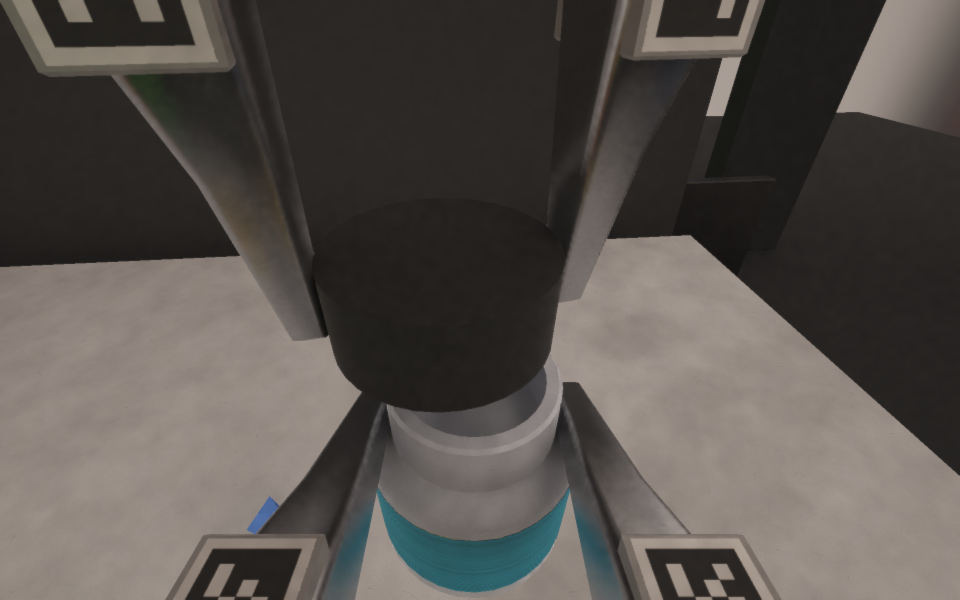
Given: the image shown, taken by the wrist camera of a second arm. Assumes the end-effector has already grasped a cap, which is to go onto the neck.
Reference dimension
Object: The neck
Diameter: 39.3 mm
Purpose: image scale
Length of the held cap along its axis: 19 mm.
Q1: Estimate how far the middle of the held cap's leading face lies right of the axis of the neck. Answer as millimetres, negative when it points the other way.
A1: -6.1
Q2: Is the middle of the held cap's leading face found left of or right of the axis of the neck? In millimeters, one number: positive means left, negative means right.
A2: +6.1
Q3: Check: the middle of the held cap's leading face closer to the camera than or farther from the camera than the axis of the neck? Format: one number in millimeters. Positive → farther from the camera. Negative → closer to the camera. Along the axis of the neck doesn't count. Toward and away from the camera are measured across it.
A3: +2.9
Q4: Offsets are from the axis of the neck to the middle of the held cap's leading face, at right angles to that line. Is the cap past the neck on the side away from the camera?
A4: Yes
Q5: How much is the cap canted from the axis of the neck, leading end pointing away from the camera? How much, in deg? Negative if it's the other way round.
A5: -1
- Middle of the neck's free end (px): (473, 374)
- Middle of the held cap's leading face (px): (443, 327)
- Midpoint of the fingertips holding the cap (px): (443, 310)
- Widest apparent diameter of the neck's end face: 172 px
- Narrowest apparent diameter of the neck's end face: 128 px
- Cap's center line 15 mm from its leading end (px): (441, 266)
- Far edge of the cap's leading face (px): (444, 269)
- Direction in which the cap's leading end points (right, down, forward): [-0.01, 0.80, 0.60]
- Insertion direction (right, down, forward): [0.00, 0.79, 0.61]
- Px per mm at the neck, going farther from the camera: 3.4
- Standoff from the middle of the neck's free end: 11.5 mm
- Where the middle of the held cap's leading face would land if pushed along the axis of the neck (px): (445, 366)
